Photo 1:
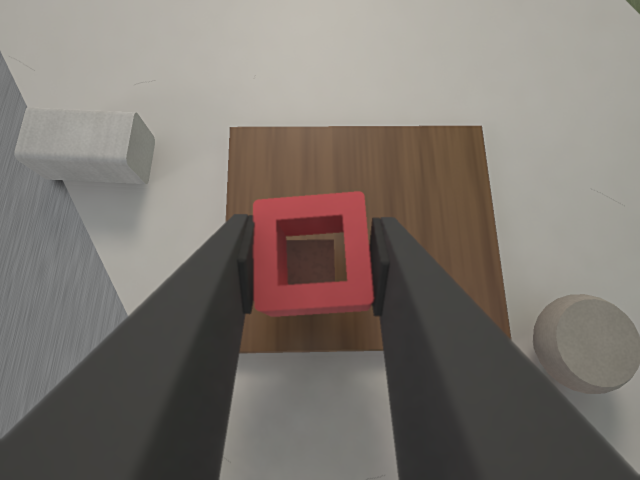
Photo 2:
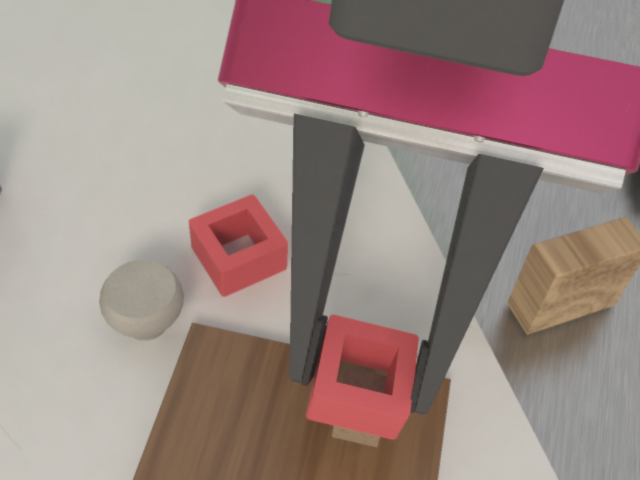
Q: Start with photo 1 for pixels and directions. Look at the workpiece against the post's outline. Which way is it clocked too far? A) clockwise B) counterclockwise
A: B
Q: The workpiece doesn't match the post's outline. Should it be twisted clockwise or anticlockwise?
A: clockwise
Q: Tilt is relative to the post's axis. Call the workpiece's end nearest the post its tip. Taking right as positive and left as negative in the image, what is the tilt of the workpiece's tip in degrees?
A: 6°
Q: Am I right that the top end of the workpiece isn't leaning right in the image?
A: Yes
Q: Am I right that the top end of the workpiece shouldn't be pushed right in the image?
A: No
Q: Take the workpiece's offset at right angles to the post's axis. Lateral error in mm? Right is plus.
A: 2.4 mm
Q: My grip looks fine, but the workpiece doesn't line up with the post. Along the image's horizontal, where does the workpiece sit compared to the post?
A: To the right of it.
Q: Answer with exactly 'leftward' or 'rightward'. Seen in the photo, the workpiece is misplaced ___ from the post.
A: rightward
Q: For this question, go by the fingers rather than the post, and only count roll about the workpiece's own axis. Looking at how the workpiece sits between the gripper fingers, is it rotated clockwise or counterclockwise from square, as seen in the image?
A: Counterclockwise
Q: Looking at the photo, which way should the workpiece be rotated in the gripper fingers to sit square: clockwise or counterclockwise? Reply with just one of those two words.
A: clockwise
